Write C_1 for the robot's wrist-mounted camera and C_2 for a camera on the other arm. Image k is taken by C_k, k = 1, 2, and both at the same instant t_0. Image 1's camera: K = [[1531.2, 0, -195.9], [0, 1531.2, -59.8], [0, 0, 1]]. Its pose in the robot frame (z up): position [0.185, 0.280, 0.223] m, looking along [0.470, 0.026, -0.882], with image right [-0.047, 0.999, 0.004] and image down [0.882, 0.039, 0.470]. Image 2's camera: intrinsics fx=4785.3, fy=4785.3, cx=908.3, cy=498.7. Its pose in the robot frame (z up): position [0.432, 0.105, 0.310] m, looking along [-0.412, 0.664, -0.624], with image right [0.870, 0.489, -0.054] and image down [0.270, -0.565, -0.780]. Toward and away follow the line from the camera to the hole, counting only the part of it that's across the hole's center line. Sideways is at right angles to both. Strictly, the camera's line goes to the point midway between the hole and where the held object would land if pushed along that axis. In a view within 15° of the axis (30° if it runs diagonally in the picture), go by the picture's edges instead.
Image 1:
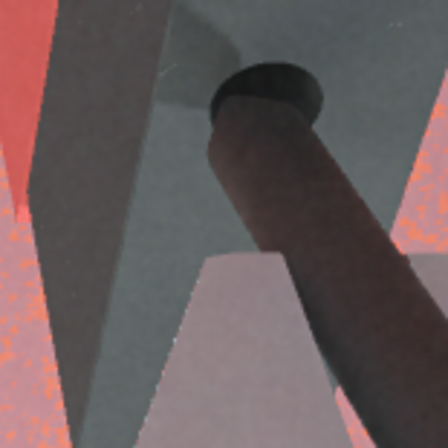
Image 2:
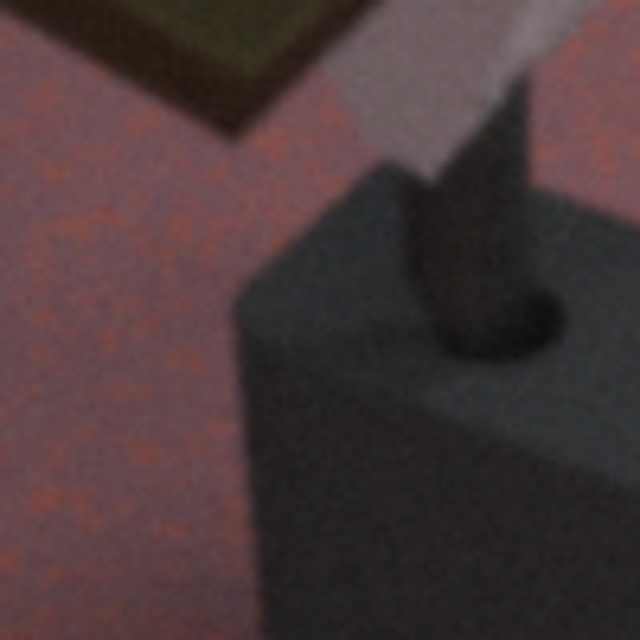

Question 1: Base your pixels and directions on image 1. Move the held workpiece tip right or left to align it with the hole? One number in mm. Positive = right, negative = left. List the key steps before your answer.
Leading end at [234, 107], hole at [265, 106]
Gap along the axis ≈ 0.4 mm
Pushed straight in, it lands at [233, 104]
Its miss has a component of 29.8 px left
Scale that way ≈ 11.36 px/mm
Offset = 29.8 / 11.36 = 2.6 mm
So: 2.6
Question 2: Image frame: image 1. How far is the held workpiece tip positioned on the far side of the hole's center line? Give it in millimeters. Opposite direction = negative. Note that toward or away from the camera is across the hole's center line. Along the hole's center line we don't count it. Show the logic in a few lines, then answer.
Image 1: leading end at [234, 107], hole at [265, 106]
Image 2: leading end at [471, 339], hole at [495, 321]
Let g be the gap along the axis, d the offset away from image 1's camera, and s the offset to the right in image 1
s ≈ -2.6 mm
In image 1 it looks -0.9 mm out along the axis: 0.67 g + 0.74 d + 0.01 s = -0.9
In image 2 it looks -1.8 mm across the axis (right is positive): 0.99 d + 0.13 s = -1.8
Solving: g = 0.3 mm, d = -1.5 mm
So: -1.5
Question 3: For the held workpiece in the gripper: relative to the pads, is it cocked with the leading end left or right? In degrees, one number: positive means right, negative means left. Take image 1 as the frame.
-8
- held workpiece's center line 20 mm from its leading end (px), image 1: [329, 253]
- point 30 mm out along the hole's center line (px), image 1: [368, 363]
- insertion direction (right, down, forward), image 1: [0.00, -0.54, 0.84]
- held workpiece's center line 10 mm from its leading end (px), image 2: [467, 217]
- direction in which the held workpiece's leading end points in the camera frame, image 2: [-0.02, 0.84, 0.54]
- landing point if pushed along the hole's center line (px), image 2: [471, 343]
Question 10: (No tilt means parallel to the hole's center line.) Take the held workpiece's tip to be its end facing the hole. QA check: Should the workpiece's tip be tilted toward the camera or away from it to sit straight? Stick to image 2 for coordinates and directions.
The tip should be tilted 8° away from the camera.
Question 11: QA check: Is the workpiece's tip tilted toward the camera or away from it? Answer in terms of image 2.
The tip is tilted 8° toward the camera.
